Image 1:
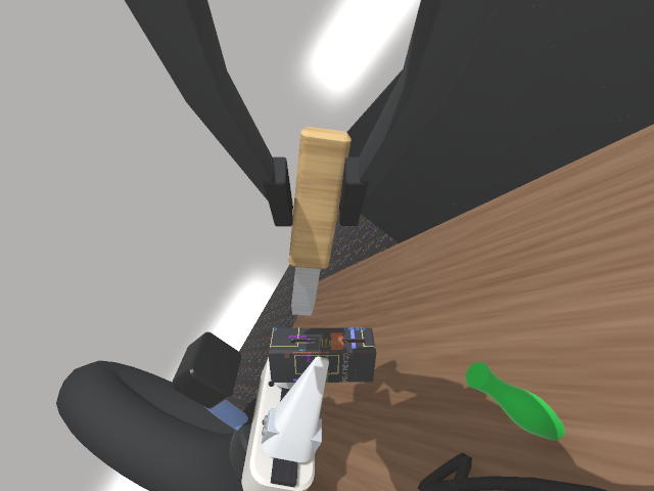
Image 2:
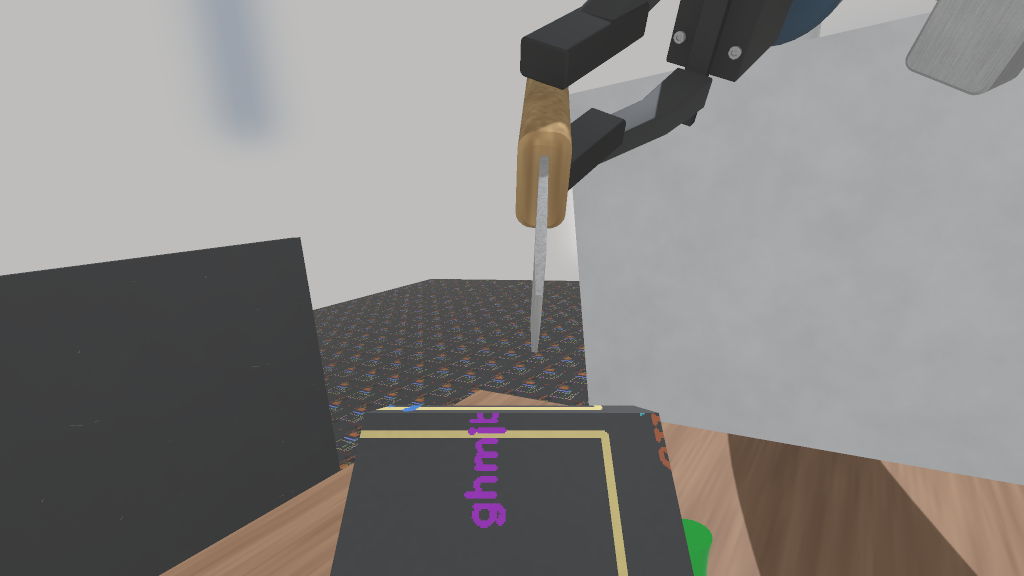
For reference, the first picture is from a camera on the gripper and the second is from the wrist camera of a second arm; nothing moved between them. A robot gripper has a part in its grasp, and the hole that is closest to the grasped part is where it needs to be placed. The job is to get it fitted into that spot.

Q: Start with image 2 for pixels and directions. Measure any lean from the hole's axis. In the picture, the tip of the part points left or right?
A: left

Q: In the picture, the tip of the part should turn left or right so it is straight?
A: right

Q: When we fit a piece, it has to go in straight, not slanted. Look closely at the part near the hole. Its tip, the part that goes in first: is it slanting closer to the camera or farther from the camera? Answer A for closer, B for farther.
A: A

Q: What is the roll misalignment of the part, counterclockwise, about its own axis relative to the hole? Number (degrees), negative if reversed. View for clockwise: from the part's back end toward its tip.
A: +1.0
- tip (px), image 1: (301, 314)
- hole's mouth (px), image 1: (302, 340)
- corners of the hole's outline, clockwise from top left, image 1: (291, 339), (314, 339), (314, 342), (291, 342)
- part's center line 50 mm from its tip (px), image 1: (310, 252)
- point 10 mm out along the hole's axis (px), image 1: (302, 330)
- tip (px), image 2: (536, 325)
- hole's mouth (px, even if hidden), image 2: (530, 498)
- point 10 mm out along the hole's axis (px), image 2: (529, 419)
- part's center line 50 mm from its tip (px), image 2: (543, 169)
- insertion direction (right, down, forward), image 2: [0.00, 0.74, -0.67]
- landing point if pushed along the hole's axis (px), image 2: (543, 497)
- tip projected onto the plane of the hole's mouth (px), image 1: (302, 342)

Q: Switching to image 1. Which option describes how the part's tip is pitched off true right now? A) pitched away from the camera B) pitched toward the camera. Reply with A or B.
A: A

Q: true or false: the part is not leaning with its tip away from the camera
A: false

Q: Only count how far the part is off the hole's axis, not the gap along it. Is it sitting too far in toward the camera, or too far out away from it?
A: Too far in toward the camera

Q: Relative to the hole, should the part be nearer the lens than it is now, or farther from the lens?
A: Farther
